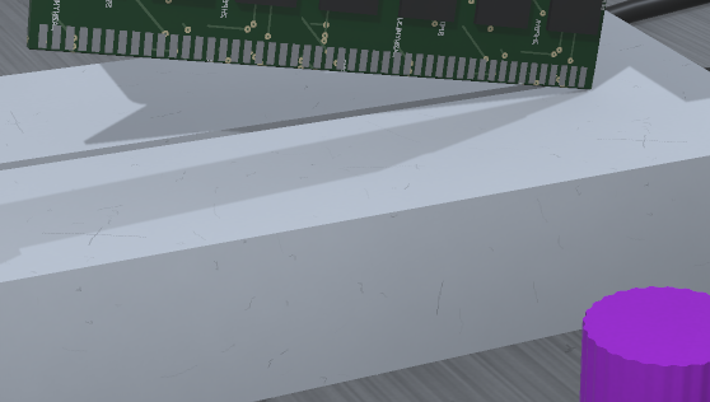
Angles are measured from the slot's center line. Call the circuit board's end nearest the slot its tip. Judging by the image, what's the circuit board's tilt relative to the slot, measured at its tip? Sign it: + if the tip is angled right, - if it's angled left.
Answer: -9°

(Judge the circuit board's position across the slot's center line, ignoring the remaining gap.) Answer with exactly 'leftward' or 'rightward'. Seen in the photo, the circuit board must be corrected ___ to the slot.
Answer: leftward

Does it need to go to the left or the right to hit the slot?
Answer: left

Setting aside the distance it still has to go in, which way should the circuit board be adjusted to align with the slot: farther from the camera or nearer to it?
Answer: Farther

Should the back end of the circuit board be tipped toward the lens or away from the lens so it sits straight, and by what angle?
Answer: Toward the lens, 9°

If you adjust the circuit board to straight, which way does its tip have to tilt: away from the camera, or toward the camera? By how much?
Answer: Away from the camera, 9 degrees
